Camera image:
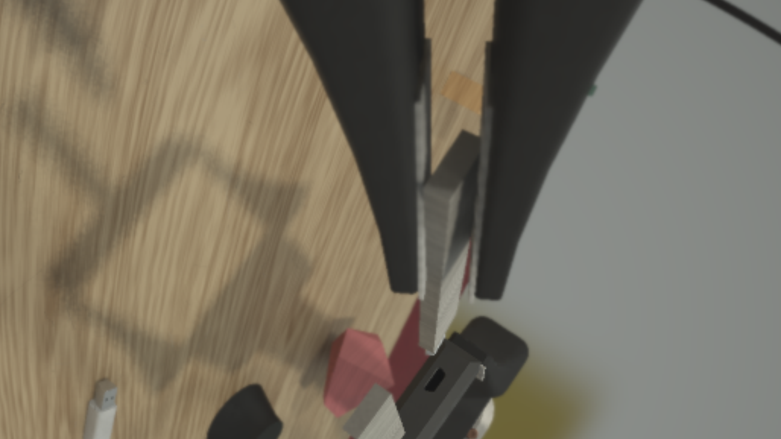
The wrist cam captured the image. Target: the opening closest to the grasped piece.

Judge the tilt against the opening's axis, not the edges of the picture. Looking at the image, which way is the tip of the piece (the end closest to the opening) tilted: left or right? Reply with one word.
left
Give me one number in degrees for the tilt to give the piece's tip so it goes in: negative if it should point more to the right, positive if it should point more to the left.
-2°
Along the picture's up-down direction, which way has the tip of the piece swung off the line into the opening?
Downward
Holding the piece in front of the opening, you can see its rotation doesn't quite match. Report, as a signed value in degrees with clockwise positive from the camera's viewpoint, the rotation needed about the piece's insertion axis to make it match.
+6 degrees
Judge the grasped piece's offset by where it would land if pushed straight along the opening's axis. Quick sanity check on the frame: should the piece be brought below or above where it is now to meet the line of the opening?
Below
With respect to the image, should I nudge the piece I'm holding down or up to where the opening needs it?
down
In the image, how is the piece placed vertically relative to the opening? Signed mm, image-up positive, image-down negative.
+1 mm
